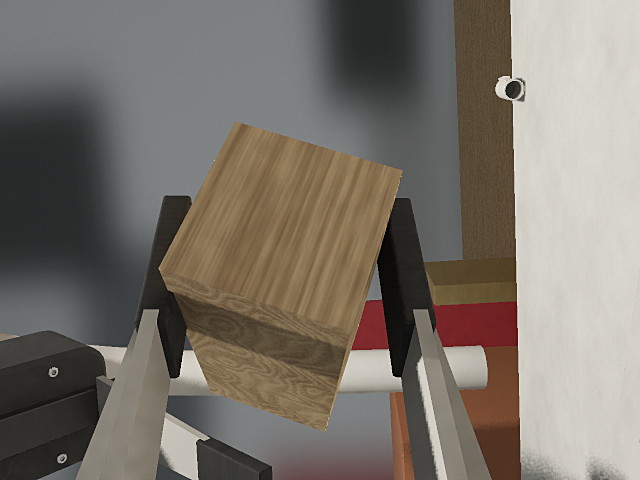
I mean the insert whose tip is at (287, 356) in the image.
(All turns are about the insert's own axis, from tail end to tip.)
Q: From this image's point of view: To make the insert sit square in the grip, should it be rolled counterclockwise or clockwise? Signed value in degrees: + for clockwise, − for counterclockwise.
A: -19.4
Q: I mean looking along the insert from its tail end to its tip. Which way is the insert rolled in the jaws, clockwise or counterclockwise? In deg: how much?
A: Clockwise, 19.4°
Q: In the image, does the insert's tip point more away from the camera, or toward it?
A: Away
